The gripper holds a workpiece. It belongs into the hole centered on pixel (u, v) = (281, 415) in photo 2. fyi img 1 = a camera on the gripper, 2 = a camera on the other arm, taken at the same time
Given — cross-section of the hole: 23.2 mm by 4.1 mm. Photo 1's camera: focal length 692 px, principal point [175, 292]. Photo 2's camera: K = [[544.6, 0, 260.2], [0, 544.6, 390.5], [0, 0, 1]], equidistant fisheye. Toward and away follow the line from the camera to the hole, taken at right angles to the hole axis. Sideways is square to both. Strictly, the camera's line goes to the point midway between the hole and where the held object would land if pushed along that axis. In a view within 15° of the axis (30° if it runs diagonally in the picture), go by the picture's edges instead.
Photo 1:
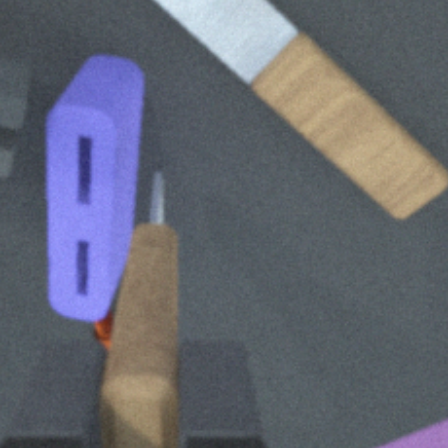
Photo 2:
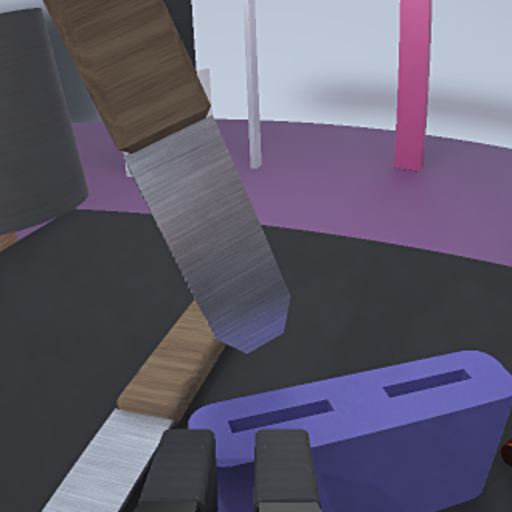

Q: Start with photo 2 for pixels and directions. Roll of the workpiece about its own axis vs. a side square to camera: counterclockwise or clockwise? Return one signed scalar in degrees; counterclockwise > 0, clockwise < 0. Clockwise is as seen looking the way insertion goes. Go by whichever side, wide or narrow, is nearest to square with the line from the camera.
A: 11
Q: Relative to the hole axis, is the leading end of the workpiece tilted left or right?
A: Right
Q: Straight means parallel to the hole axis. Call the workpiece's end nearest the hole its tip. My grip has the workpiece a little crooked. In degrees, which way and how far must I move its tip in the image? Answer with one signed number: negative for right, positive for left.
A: 20°
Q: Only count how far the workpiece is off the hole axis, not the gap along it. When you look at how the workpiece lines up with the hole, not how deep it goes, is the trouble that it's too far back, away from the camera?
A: Yes
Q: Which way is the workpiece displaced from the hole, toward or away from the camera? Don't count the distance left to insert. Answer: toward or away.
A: away
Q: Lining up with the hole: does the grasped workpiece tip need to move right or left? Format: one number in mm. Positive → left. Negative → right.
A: -3
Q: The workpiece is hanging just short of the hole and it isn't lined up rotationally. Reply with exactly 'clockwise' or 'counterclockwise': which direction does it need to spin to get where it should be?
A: clockwise
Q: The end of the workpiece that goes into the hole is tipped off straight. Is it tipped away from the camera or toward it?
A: toward
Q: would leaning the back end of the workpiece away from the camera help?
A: no
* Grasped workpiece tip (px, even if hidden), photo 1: [159, 201]
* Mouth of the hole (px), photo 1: [84, 171]
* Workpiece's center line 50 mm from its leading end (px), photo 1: [155, 259]
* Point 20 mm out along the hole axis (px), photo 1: [64, 207]
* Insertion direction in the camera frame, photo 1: [0.17, -0.63, 0.76]
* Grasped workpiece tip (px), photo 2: [264, 342]
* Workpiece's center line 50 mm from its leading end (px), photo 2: [178, 157]
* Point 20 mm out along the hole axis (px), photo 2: [280, 339]
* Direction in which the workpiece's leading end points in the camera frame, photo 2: [0.37, 0.75, 0.55]
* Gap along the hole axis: 3 mm
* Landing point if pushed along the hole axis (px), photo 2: [265, 353]
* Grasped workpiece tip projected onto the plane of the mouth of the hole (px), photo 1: [161, 195]
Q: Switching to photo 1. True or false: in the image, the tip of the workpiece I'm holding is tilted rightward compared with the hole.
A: False
